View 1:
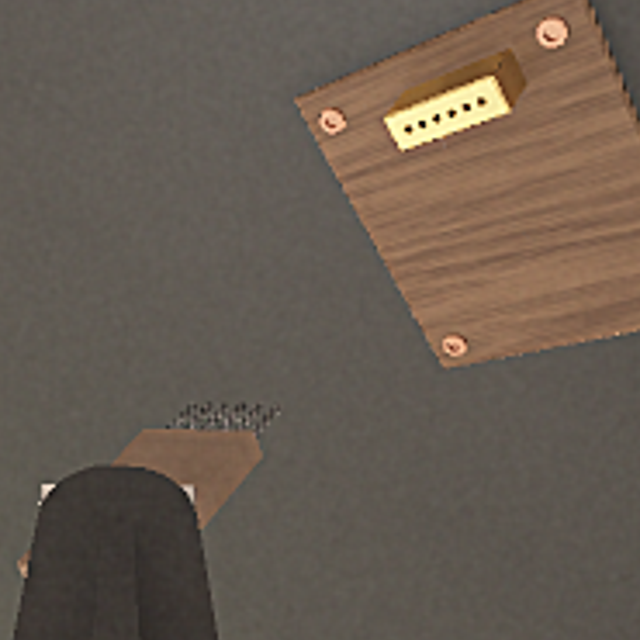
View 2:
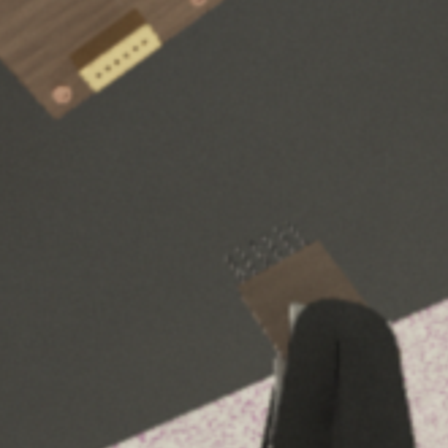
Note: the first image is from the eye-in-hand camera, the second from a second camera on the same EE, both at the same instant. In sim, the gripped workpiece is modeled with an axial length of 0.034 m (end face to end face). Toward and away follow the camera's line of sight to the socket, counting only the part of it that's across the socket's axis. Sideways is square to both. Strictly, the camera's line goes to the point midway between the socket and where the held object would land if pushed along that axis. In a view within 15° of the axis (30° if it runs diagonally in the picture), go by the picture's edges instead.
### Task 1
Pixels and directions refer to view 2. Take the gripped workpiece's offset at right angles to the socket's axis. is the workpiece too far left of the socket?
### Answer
no

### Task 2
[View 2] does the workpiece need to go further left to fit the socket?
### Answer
yes

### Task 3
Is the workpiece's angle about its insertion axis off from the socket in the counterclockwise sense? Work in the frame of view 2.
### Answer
No.

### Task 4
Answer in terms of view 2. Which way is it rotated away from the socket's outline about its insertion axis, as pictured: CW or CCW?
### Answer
CW

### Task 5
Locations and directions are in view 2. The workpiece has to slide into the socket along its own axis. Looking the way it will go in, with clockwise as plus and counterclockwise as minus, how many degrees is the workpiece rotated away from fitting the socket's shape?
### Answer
+11°

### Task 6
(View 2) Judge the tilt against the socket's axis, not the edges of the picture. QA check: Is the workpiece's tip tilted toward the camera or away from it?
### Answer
The tip is tilted 6° toward the camera.

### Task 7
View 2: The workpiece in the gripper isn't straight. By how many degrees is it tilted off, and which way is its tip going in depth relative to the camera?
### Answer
6°, tip toward the camera

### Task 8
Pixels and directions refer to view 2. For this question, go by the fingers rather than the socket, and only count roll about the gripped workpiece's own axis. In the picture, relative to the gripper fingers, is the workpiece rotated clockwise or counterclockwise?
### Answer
It's rotated counterclockwise.

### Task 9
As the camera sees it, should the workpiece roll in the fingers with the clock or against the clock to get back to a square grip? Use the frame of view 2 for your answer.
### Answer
with the clock

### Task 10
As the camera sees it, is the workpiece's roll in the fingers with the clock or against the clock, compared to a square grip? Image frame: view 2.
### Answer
against the clock
